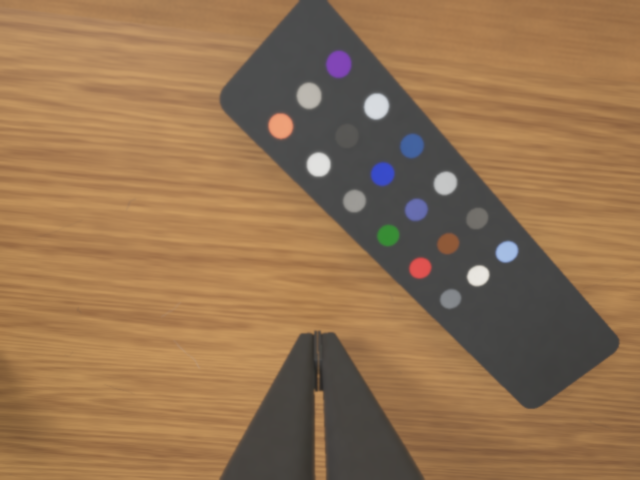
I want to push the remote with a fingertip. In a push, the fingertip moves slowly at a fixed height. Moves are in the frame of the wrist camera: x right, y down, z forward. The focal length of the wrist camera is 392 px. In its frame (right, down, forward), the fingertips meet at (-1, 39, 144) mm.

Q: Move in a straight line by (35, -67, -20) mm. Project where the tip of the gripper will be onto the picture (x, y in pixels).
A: (427, 151)

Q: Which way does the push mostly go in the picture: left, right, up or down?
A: up

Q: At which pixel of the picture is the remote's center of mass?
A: (432, 228)

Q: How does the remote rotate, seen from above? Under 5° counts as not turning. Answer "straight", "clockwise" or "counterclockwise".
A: clockwise
